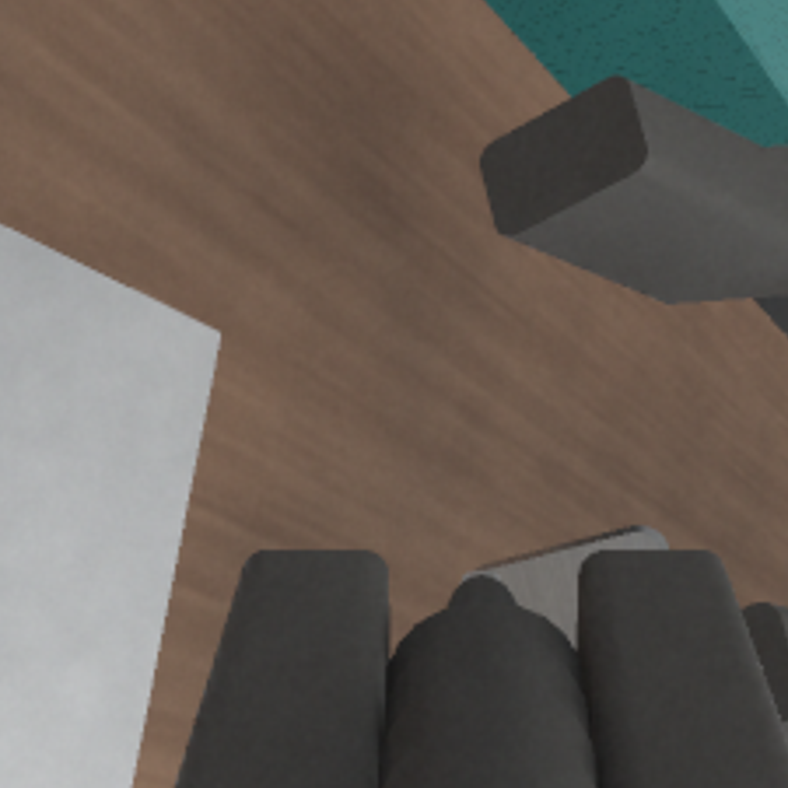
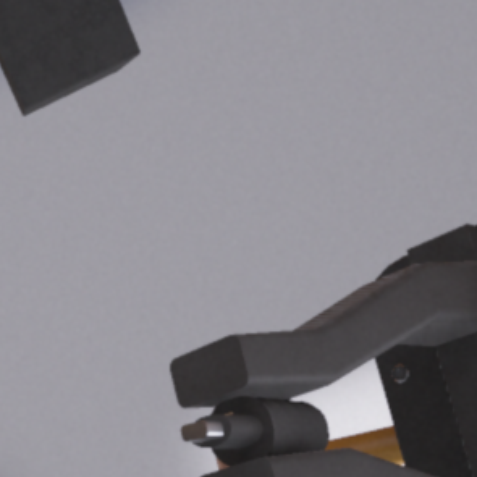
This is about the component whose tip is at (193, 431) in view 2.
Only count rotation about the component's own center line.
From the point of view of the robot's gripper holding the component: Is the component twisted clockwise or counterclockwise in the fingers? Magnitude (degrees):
3 deg counterclockwise
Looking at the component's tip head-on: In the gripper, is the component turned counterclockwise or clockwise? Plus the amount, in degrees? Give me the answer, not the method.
3 deg clockwise
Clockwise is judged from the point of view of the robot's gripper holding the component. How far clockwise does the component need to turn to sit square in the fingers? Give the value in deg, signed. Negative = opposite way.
3
